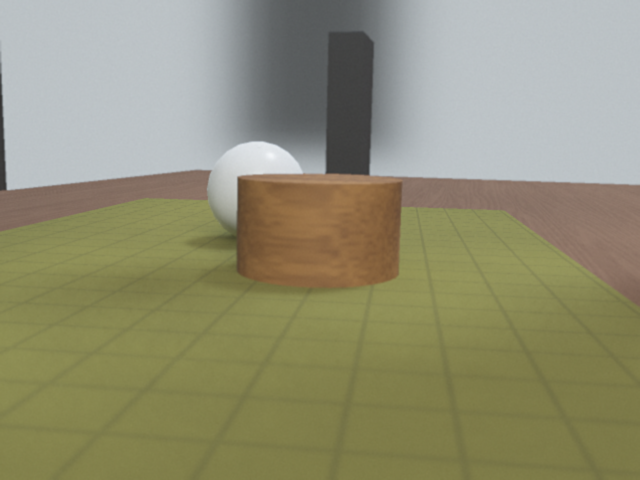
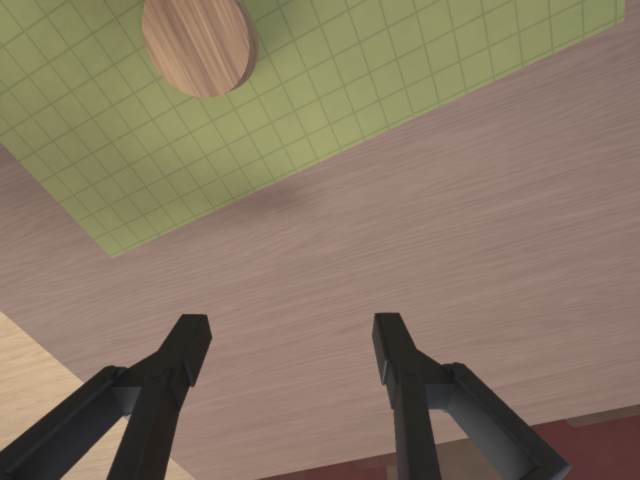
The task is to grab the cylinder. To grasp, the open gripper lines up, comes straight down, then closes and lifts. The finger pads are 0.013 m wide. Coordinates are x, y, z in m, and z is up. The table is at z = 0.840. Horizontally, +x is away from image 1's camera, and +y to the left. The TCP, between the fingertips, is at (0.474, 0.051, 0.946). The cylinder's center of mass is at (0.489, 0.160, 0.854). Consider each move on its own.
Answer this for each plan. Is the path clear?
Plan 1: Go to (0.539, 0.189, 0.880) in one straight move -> Yes.
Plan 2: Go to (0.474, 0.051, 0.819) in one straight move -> No.
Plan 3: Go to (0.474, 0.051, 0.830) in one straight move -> No.
